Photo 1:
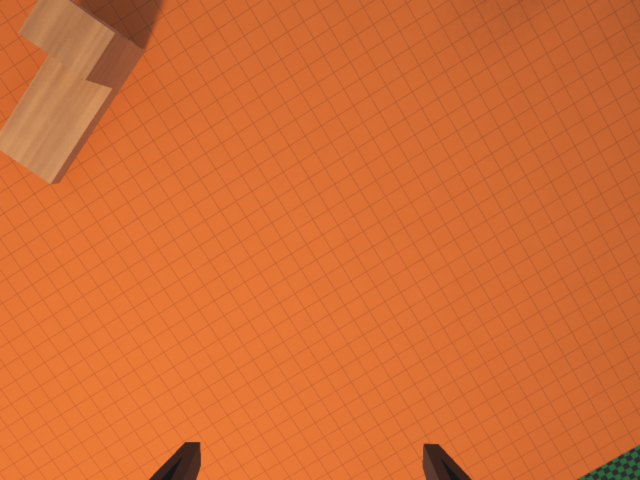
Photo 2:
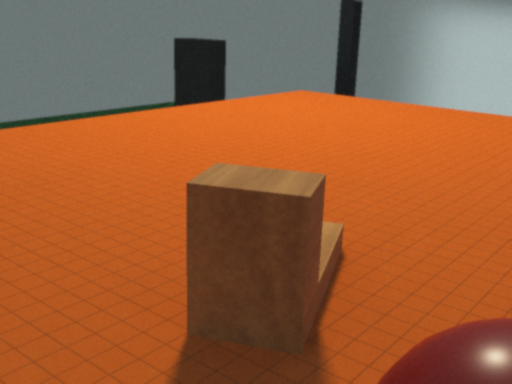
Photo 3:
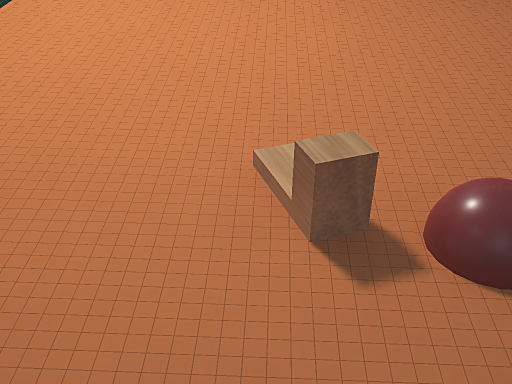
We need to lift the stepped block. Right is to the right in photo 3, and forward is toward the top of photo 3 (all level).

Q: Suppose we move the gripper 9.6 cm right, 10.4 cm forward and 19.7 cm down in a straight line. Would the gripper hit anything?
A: Yes.
